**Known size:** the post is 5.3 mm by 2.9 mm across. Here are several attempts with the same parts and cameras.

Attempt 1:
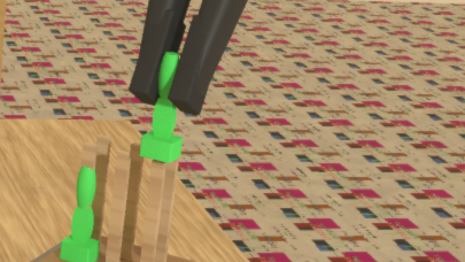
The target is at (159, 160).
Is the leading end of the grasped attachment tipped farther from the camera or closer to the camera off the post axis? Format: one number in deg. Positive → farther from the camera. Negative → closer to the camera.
0
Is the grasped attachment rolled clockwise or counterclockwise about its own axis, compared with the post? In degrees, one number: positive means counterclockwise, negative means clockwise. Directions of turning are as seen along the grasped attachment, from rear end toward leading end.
0
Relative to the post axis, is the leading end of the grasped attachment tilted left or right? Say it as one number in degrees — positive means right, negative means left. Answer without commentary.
0
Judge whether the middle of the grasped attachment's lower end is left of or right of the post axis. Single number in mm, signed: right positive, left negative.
0.0
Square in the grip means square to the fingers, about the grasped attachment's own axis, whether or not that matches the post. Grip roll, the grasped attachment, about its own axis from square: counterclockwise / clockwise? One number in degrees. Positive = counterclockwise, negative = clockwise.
0
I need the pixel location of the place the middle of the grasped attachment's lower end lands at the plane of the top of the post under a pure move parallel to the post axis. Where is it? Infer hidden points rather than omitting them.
(159, 160)
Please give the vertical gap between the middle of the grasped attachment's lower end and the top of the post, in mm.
1.7 mm

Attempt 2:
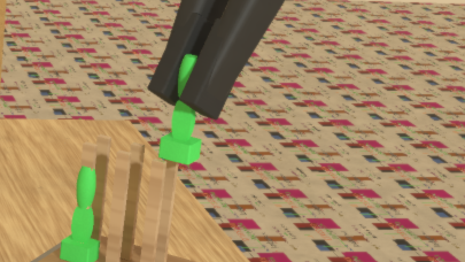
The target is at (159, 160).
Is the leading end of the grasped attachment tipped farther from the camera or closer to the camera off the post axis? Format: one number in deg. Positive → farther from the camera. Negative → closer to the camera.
0
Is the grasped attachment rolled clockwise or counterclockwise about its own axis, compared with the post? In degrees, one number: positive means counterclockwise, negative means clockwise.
-2
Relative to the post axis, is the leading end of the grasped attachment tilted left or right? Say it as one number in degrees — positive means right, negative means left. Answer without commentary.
0
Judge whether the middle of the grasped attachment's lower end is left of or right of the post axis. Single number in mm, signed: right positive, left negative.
7.6
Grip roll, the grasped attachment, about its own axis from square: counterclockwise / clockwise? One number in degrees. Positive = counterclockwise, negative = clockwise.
15
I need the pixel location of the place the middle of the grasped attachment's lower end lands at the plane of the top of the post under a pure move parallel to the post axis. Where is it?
(178, 159)
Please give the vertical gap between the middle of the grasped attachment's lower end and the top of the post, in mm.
0.4 mm

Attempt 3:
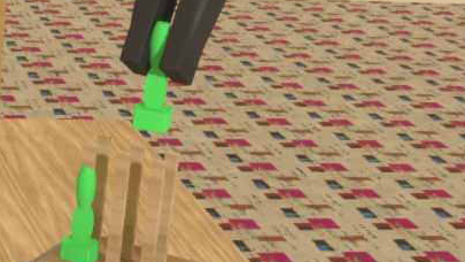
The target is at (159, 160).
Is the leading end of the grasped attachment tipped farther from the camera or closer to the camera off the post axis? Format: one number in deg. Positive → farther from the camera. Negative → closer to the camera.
0
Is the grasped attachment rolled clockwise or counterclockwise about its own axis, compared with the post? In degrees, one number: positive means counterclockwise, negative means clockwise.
11
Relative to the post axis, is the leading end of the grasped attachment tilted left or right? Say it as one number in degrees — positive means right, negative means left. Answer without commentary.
0
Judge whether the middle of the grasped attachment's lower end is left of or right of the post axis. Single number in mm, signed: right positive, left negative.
-4.7
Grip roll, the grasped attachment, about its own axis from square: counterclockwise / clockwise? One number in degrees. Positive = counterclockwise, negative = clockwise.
12
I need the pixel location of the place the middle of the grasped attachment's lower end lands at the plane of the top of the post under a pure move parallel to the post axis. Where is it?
(147, 159)
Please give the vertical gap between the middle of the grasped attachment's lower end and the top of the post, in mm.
13.4 mm

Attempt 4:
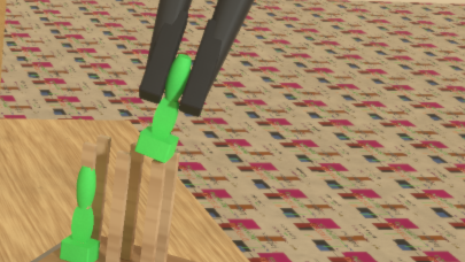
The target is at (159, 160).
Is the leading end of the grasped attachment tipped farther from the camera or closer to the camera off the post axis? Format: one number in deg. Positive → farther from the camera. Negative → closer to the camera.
4
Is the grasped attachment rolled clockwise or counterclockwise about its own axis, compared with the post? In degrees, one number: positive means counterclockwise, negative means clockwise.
6
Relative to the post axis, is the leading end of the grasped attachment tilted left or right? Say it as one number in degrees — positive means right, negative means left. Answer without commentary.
-10
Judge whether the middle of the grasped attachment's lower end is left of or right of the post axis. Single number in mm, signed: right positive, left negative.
-2.5
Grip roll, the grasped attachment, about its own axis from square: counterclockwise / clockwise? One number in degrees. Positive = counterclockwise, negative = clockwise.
-10
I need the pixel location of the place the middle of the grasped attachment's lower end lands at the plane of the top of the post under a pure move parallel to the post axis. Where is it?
(153, 158)
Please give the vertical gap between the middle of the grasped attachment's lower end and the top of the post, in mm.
2.3 mm

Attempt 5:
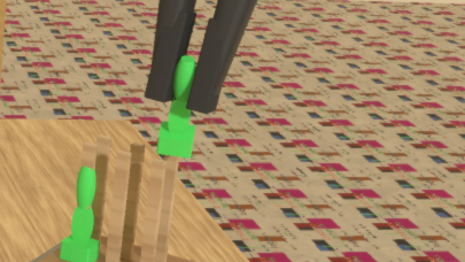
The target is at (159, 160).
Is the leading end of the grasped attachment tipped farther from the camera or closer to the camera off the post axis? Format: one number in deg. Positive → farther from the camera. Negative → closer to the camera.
19
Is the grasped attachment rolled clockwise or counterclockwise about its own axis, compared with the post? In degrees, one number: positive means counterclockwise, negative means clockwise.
20
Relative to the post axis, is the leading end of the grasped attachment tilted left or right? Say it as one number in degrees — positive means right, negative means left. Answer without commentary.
-1
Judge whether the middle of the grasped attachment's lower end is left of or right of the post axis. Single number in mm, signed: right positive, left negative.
5.5
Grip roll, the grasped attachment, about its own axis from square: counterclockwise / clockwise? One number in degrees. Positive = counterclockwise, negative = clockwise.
12
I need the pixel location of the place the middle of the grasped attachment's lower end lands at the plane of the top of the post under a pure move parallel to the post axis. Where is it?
(172, 163)
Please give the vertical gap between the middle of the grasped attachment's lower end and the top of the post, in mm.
6.6 mm

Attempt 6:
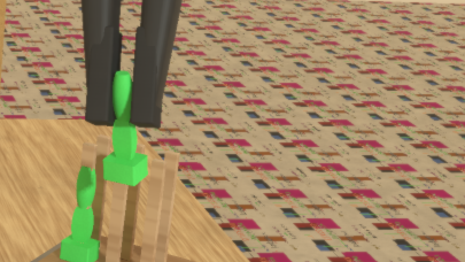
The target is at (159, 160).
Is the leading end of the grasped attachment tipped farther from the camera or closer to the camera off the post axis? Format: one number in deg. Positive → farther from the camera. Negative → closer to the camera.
7
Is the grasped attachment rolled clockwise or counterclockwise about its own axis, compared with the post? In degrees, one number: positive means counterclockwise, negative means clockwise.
-3
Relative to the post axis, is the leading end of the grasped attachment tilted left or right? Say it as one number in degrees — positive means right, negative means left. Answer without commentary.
7
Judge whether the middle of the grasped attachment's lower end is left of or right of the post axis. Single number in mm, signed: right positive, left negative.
-12.2
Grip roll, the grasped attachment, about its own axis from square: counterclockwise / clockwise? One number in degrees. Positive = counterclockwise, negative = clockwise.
-18
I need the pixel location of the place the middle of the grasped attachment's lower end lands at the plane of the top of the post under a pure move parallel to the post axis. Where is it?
(125, 183)
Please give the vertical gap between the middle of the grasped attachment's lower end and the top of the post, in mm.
2.3 mm

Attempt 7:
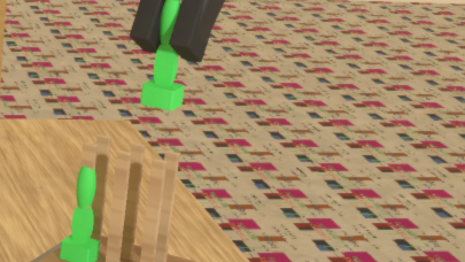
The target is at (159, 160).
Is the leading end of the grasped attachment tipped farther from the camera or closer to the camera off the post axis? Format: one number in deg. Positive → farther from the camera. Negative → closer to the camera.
0
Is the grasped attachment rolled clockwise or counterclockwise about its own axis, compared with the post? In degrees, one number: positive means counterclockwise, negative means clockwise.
0
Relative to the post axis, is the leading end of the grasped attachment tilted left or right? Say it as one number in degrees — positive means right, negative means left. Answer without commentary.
0
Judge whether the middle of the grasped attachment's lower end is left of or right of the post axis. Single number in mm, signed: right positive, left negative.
-1.9
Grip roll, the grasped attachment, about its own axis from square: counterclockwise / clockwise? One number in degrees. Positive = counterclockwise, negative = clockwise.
0
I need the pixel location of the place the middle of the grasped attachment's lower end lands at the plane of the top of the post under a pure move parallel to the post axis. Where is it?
(154, 159)
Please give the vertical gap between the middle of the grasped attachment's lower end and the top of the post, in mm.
22.8 mm

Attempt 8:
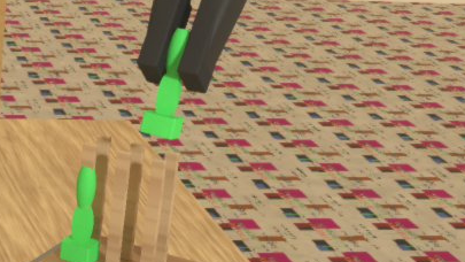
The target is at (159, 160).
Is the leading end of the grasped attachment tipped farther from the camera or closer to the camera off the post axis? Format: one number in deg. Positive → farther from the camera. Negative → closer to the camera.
-10
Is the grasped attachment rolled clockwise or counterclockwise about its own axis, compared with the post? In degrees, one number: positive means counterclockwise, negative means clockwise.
3
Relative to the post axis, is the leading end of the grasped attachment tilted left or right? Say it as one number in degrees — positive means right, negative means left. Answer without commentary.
-6
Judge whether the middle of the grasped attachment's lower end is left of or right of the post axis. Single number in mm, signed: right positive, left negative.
-1.2
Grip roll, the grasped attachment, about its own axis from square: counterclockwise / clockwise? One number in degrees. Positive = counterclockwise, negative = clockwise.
0
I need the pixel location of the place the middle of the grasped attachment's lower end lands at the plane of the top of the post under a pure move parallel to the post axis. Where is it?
(156, 162)
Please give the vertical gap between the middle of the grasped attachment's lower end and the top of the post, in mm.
11.6 mm
